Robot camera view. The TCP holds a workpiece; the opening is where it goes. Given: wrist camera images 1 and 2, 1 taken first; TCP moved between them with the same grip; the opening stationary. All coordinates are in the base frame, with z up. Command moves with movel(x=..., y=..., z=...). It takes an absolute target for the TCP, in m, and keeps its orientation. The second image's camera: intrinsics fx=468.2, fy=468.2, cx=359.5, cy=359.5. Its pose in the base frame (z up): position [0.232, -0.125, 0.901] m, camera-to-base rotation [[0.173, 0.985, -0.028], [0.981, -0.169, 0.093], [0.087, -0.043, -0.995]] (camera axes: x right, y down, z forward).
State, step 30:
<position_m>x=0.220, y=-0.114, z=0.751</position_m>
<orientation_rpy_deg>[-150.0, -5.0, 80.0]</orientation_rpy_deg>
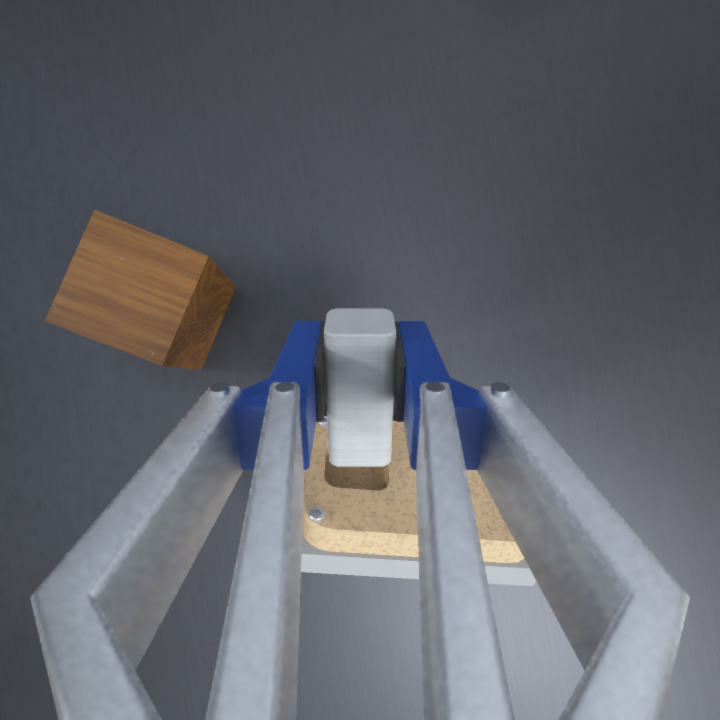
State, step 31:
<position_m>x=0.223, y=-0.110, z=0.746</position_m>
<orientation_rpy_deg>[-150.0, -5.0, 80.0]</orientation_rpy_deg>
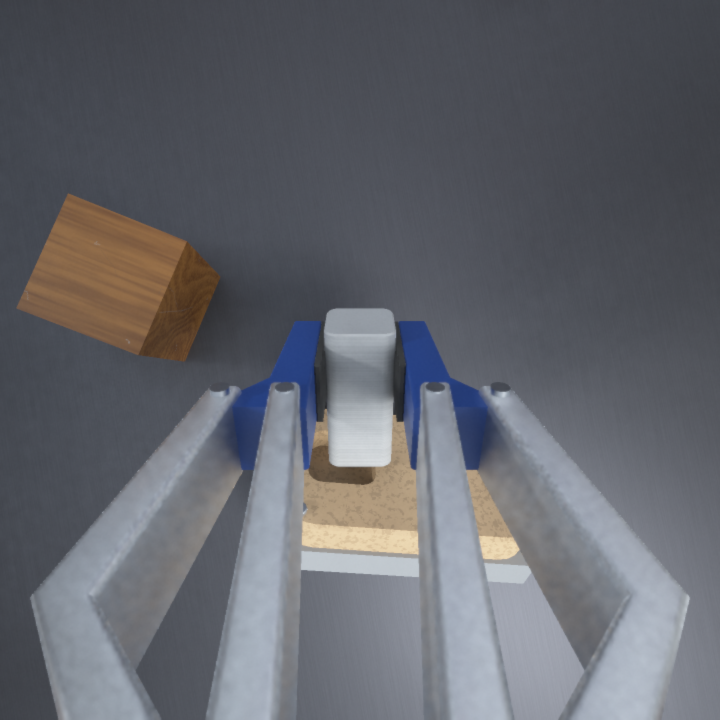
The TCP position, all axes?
x=0.223, y=-0.110, z=0.746
